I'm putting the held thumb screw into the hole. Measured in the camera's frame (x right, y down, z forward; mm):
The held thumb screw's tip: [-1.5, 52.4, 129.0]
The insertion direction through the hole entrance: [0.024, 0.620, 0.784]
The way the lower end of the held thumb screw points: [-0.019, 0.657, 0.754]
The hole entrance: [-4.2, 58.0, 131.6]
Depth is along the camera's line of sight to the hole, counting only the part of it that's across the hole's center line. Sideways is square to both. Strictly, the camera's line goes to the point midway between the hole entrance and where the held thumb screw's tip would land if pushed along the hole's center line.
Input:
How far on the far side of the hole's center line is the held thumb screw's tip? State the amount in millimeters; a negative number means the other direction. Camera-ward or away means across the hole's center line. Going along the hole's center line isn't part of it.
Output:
2.3
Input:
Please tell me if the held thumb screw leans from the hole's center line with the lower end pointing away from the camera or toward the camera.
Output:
Toward
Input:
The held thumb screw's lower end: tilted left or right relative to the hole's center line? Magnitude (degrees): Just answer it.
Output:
Left, 3°
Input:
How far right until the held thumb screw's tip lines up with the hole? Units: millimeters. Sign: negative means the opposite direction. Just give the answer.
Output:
-3.2
